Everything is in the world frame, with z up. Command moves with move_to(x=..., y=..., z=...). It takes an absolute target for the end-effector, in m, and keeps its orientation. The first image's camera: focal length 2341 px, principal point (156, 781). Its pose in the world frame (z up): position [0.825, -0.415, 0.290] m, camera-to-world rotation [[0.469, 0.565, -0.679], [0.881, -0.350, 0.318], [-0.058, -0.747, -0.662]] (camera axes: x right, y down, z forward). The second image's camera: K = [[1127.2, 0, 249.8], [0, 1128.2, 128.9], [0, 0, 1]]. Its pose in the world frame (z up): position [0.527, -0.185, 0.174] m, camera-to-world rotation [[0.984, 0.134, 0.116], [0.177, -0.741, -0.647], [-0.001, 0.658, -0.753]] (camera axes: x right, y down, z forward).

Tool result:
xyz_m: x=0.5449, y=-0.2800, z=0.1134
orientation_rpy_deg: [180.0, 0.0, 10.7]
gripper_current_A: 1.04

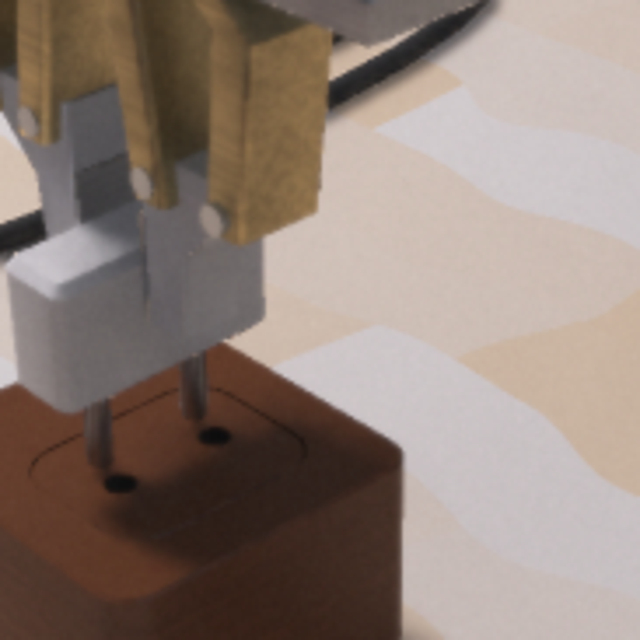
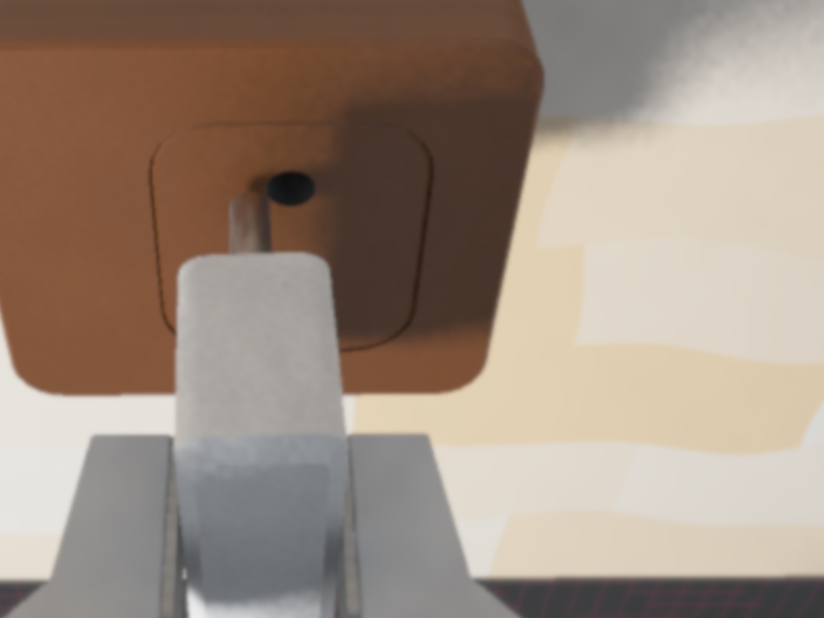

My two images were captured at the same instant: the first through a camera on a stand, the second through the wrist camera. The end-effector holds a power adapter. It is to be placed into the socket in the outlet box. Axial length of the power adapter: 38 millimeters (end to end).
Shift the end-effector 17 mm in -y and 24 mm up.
move_to(x=0.5449, y=-0.2970, z=0.1374)

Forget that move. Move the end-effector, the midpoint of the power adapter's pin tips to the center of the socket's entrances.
move_to(x=0.5494, y=-0.2790, z=0.1115)
